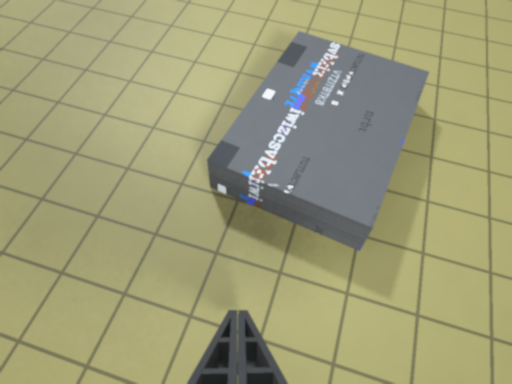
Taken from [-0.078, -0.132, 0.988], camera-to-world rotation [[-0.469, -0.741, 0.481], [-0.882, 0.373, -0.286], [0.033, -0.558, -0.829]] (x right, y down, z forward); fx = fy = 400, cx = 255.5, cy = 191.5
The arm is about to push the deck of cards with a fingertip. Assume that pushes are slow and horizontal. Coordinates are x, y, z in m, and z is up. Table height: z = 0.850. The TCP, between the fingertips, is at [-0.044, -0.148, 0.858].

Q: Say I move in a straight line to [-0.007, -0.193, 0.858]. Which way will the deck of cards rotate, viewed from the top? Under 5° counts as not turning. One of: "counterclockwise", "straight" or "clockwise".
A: straight

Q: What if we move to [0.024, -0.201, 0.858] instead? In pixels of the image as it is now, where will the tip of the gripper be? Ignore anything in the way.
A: [276, 127]
